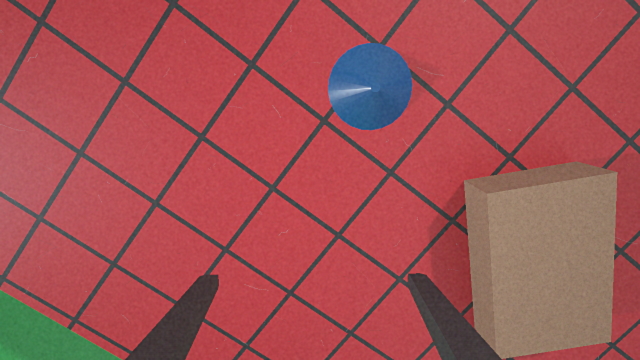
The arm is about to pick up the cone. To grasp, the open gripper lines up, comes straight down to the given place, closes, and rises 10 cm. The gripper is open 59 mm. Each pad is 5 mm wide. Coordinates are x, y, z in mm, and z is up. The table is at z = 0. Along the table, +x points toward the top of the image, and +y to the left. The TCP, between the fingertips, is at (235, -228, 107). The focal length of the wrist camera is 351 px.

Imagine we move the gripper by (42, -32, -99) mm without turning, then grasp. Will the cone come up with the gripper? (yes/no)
no

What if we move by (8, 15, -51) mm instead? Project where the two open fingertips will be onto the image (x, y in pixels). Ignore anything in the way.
(214, 204) and (346, 204)

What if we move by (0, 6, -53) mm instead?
(235, 220) and (363, 219)
